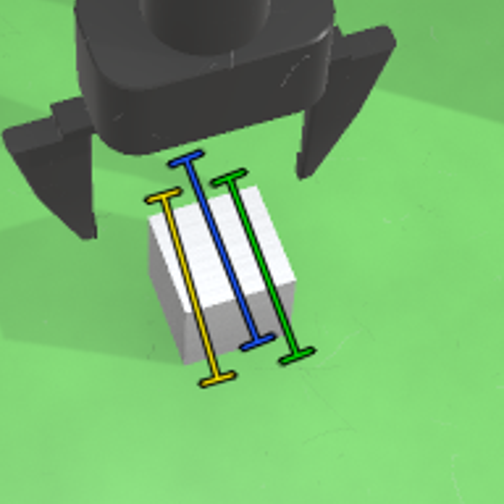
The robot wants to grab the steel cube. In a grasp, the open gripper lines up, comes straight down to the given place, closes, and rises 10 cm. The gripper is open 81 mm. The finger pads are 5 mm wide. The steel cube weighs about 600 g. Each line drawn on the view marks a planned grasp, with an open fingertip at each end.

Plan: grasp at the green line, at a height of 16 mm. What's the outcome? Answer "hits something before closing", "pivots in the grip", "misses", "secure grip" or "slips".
secure grip
